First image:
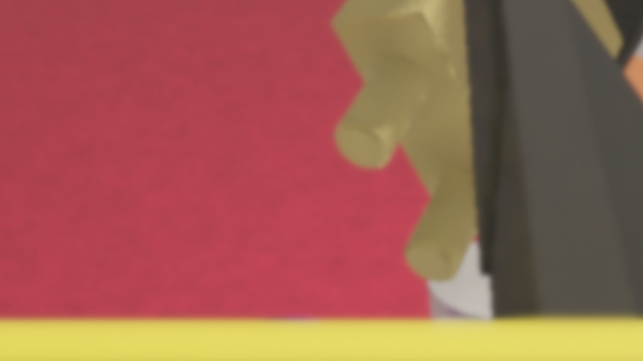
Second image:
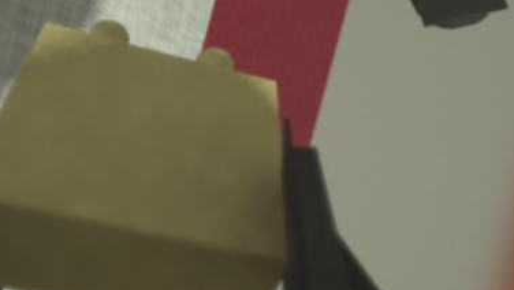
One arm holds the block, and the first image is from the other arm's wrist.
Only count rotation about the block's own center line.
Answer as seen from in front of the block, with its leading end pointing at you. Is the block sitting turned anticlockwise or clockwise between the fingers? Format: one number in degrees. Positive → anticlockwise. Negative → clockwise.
16.6

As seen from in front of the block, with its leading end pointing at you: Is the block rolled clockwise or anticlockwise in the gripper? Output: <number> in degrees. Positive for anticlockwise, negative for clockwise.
16.6

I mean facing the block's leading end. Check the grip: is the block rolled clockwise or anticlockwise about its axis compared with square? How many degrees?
16.6 deg anticlockwise

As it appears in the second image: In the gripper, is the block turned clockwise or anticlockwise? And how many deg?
16.6 deg clockwise
